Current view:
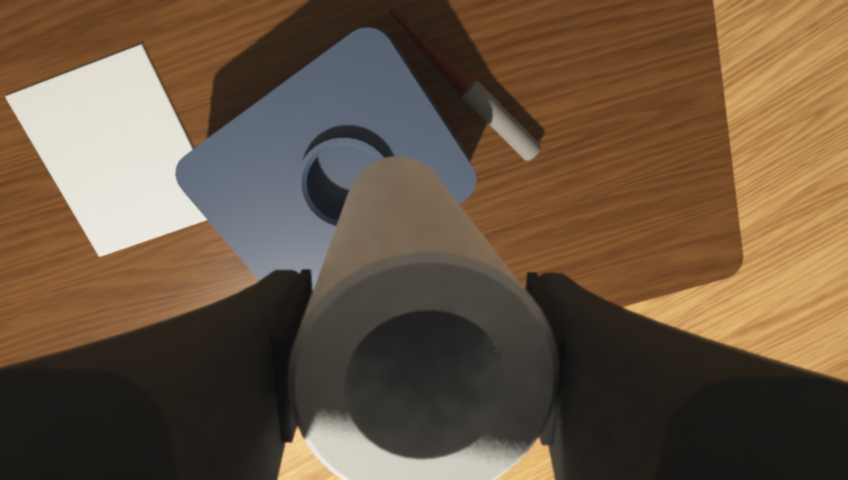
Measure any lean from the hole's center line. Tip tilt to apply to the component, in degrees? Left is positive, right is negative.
-3°
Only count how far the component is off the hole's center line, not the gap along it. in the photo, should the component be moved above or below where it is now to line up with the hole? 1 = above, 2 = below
2
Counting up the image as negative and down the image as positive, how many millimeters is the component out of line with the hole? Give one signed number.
-7.1 mm
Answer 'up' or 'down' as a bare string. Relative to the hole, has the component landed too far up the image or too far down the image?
up
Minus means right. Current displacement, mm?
-23.4 mm
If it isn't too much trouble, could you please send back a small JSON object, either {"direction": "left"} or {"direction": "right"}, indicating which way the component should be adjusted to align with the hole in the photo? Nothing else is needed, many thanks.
{"direction": "left"}
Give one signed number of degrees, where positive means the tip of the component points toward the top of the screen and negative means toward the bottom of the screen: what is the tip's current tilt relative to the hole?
-7
